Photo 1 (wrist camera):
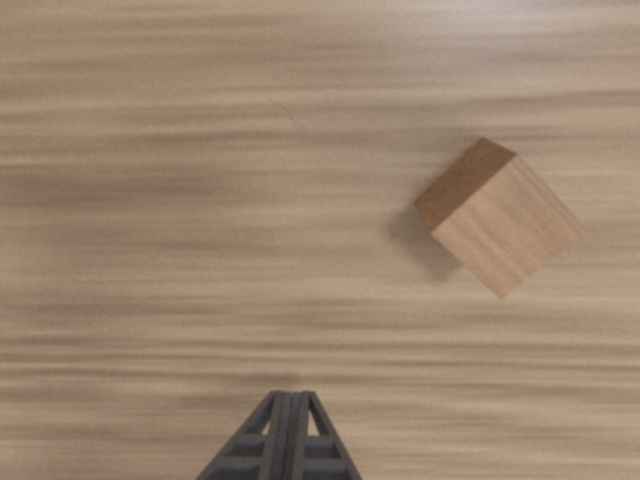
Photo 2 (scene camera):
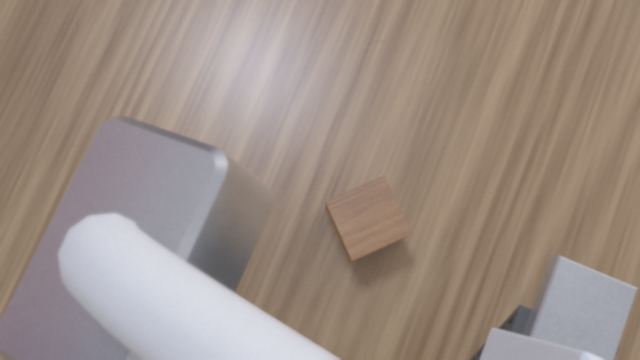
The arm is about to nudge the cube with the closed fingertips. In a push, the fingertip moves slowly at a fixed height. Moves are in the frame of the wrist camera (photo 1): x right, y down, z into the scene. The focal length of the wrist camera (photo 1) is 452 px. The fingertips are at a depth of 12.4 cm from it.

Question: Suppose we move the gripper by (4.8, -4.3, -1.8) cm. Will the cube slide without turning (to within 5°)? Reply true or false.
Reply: false
